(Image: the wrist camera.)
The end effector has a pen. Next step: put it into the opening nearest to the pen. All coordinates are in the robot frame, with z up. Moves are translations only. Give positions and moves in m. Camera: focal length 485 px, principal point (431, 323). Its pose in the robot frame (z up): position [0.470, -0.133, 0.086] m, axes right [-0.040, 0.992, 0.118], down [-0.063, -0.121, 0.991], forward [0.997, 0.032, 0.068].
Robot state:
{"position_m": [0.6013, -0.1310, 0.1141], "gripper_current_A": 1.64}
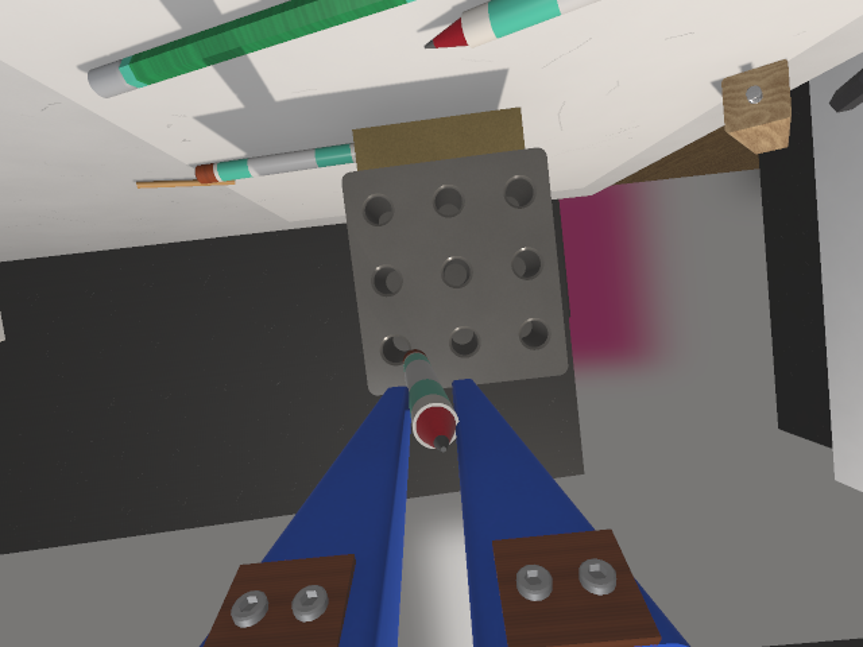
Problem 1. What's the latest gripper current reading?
1.64 A
